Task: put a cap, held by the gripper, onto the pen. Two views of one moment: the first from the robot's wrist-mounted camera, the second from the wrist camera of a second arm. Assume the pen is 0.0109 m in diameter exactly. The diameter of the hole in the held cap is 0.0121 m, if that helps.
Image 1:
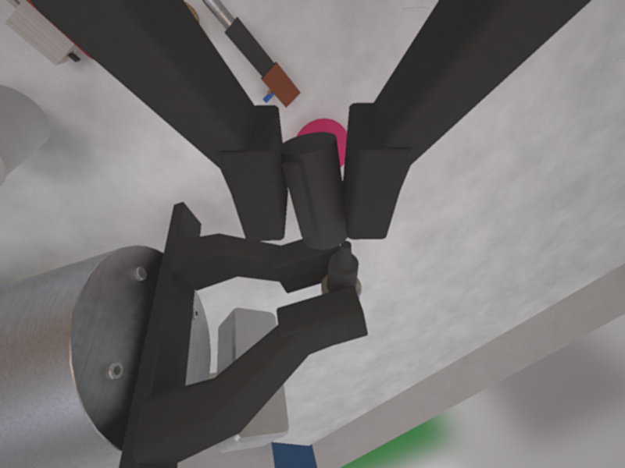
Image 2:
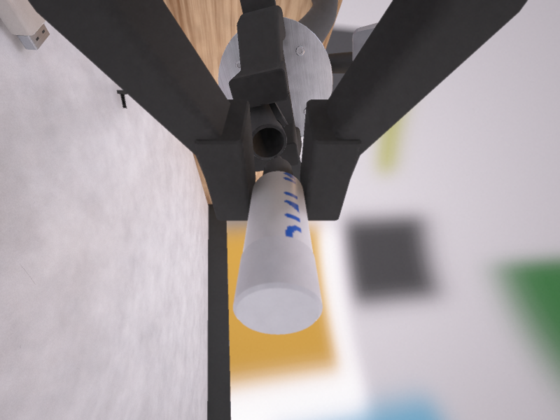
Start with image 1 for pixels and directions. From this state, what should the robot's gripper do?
Tilt the cap's rear end 10.9° to the right and 9.5° nearer to the camera, pivoting on its leading end. Shift the cap 6.4 mm to the right and 1.7 mm nearer to the camera. Then slide it straight on.
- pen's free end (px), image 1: (346, 244)
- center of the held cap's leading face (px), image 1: (325, 234)
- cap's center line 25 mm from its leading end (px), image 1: (310, 157)
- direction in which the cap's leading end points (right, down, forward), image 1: [0.19, 0.78, 0.59]
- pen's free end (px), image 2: (277, 159)
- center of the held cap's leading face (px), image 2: (268, 143)
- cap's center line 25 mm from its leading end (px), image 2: (257, 115)
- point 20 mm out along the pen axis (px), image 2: (277, 140)
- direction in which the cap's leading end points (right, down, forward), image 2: [0.21, 0.68, -0.70]
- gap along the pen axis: 1.9 mm
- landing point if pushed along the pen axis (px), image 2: (268, 145)
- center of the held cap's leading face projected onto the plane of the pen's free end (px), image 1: (325, 238)
